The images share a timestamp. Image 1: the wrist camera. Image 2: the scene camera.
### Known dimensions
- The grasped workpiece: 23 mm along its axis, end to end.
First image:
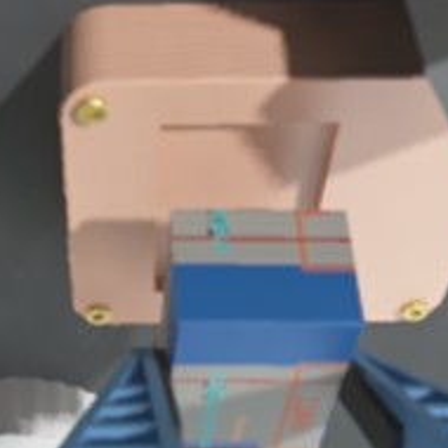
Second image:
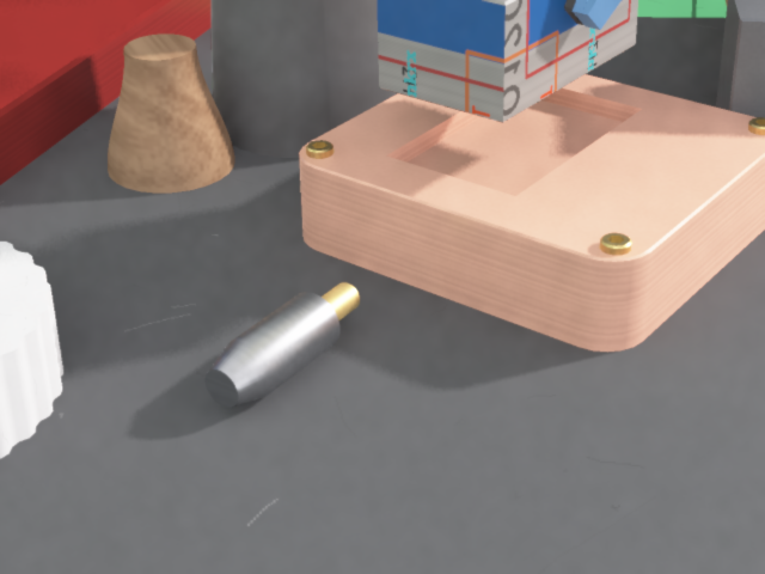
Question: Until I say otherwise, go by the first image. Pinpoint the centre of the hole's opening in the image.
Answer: [237, 216]
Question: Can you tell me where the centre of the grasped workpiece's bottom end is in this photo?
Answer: [241, 291]
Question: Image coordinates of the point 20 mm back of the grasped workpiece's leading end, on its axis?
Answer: [250, 385]
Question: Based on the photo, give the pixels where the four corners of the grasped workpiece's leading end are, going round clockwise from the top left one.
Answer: [173, 208], [342, 209], [298, 359], [159, 357]
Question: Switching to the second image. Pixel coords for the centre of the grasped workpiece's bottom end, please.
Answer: [510, 67]
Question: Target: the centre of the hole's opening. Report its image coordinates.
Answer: [517, 131]
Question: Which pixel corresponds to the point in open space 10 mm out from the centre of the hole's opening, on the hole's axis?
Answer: [519, 86]
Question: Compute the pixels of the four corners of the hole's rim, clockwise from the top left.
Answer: [386, 155], [519, 77], [642, 108], [515, 196]
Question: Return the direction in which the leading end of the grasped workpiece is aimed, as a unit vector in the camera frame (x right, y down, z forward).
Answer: [0.03, 0.86, 0.50]
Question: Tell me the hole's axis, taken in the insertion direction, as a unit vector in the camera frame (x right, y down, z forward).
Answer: [0.02, 0.86, 0.51]
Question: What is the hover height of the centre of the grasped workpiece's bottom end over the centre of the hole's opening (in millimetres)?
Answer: 15.3 mm
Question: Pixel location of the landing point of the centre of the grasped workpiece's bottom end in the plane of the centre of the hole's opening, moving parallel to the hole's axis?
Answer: [508, 136]
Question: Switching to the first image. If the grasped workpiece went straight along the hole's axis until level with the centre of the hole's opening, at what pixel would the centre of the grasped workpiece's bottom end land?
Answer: [235, 226]
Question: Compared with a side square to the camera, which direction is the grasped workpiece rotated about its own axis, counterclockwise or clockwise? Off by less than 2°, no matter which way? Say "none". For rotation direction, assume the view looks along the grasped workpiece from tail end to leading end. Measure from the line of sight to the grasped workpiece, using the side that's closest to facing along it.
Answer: clockwise
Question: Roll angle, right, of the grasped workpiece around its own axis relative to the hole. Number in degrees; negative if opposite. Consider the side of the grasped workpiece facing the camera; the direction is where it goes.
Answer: 1.3
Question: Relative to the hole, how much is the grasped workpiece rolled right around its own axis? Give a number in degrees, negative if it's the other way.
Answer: 1.3
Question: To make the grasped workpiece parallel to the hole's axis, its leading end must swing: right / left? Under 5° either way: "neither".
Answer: neither
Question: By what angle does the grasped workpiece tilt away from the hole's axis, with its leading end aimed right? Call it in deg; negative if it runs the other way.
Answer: 0.7
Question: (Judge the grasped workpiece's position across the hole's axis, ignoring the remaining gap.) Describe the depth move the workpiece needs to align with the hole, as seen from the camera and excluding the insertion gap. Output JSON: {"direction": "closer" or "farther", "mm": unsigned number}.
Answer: {"direction": "closer", "mm": 3.2}
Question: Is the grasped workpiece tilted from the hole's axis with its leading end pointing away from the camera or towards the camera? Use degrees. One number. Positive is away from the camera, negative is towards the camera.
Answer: 0.1
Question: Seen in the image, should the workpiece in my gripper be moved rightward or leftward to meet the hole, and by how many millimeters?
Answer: Rightward, 0.7 mm
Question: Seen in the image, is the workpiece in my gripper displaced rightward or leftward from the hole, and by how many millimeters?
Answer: Leftward, 0.7 mm
